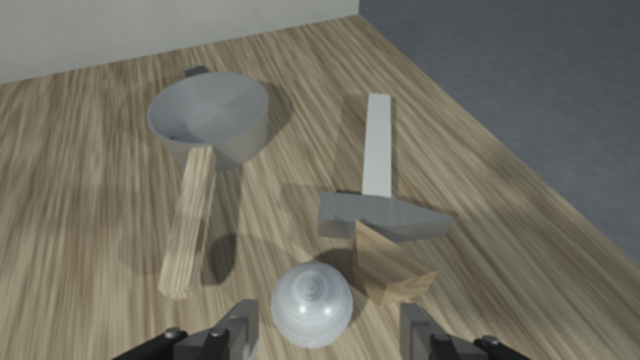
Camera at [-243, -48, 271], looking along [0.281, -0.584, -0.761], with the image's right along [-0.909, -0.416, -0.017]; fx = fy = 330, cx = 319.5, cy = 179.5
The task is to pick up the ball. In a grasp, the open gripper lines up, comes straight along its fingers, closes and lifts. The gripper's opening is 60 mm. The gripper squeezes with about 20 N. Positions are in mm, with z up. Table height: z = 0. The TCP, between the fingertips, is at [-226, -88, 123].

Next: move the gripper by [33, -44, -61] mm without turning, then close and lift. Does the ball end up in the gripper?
No.
